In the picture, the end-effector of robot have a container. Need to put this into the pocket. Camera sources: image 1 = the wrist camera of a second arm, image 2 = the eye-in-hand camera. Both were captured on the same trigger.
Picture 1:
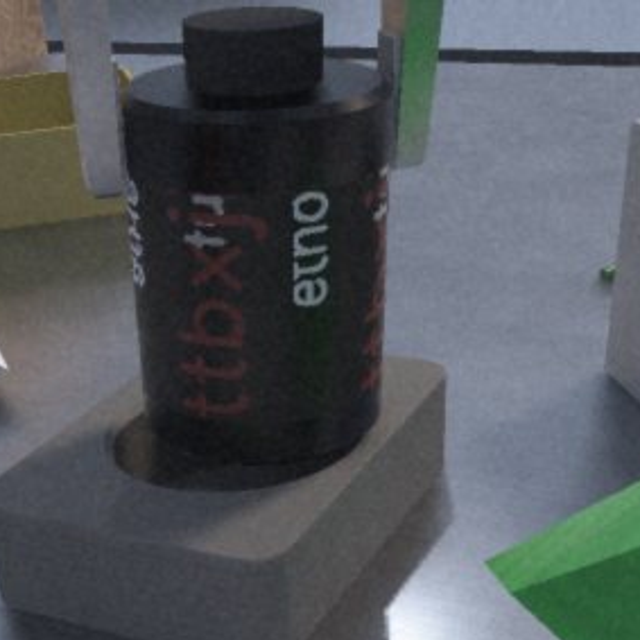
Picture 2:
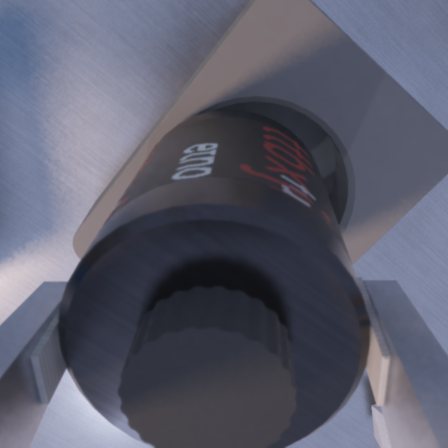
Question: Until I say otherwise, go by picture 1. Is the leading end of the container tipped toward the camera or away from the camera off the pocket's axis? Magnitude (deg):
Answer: Away, 0.3 deg

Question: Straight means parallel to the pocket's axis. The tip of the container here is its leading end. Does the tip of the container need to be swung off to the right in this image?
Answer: Yes.

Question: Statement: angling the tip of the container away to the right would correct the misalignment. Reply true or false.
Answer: true

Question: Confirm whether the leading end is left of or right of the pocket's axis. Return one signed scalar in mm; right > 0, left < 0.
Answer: 7.6

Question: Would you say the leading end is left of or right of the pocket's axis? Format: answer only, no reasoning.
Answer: Right

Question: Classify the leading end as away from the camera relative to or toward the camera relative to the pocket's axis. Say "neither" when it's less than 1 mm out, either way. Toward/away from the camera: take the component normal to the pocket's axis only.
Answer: neither

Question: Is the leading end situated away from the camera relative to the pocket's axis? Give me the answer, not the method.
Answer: Yes
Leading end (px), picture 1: (262, 415)
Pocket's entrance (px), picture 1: (233, 429)
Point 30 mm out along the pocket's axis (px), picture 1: (223, 313)
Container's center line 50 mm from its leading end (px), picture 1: (257, 211)
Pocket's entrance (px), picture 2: (254, 198)
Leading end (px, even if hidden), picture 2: (231, 199)
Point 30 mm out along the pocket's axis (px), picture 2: (258, 239)
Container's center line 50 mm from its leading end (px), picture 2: (221, 279)
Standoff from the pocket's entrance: 2.9 mm
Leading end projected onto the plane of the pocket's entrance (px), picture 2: (231, 196)
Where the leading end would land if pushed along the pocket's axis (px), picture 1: (263, 425)

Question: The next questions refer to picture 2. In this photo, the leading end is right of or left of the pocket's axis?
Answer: Left

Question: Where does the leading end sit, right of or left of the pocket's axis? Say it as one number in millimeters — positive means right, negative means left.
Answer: -7.6
